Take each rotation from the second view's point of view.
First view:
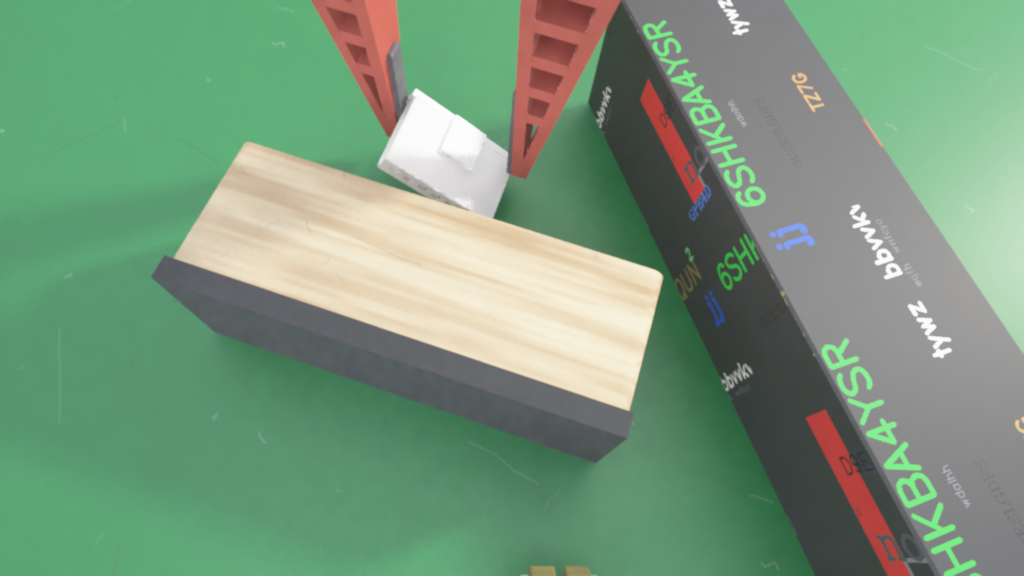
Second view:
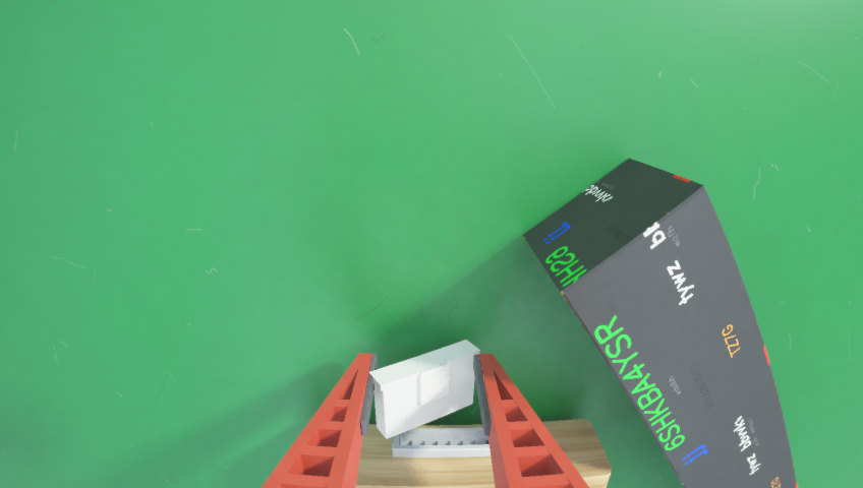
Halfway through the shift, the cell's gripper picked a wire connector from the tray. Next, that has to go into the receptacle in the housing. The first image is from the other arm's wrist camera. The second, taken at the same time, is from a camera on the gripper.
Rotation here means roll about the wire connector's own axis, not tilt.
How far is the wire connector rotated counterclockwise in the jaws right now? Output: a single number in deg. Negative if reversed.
32
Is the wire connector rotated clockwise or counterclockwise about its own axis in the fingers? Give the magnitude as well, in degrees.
counterclockwise, 32°
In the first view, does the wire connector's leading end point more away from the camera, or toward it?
toward
